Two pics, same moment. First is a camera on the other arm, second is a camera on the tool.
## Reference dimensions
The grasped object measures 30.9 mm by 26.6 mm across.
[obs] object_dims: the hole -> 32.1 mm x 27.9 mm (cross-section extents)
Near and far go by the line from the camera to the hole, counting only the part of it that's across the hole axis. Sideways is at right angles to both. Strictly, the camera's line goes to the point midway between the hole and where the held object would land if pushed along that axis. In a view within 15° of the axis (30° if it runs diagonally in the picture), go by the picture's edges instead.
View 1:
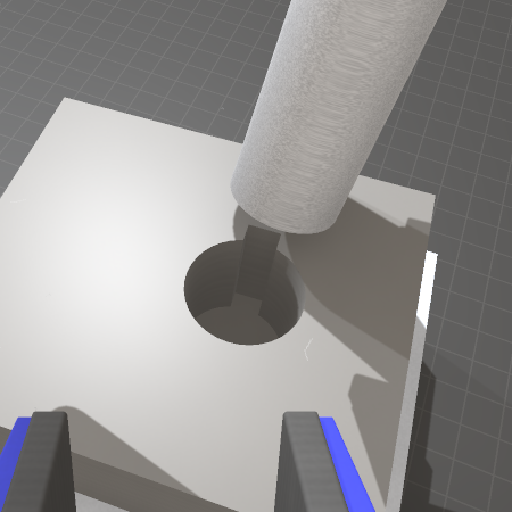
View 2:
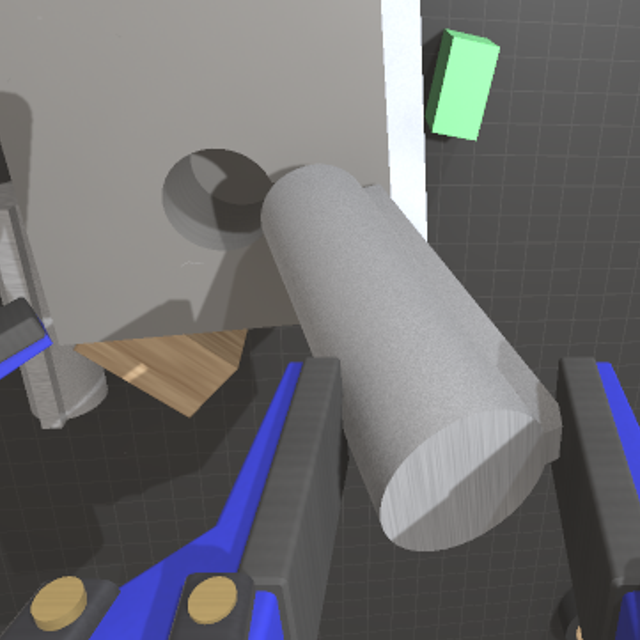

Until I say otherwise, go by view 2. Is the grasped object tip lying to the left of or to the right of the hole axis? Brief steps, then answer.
Tip at [315, 213], hole at [220, 201]
Gap along the axis ≈ 7.0 mm
Pushed straight in, it lands at [316, 203]
Its miss has a component of 92.9 px to the right
Scale that way ≈ 4.03 px/mm
Offset = 92.9 / 4.03 = 23.1 mm
=> Right
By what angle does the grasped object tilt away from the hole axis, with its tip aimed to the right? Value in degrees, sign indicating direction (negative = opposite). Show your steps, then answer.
Tip at [315, 213]
50 mm back along its center line: [381, 329]
If it were straight, that would be at [303, 318]
The difference has a component of 79.5 px to the right
At about 5.38 px/mm, that's 79.5 / 5.38 = 14.8 mm
Its tail end leans asin(14.8 / 50) = 17° that way, so its tip points to the left
=> -17
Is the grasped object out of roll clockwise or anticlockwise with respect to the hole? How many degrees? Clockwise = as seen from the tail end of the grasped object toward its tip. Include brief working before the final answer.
Across its tip, its midline runs from [253, 230] to [373, 197]
Matched to the hole, that would run from [252, 225] to [373, 202]
So it's rolled about 5° anticlockwise
=> Anticlockwise, 5°
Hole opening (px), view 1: [244, 289]
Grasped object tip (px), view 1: [284, 196]
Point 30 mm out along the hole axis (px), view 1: [262, 208]
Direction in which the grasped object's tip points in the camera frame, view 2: [-0.41, -0.44, 0.80]
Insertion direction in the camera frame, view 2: [-0.15, -0.38, 0.91]
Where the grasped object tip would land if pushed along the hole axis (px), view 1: [279, 214]
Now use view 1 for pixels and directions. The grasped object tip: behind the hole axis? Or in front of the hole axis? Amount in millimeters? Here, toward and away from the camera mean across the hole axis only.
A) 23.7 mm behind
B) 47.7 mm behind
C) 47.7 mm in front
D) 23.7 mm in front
A
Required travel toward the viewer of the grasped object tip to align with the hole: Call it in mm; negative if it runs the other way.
23.7
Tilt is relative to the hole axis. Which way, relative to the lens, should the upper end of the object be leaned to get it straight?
Toward the lens
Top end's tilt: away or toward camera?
away
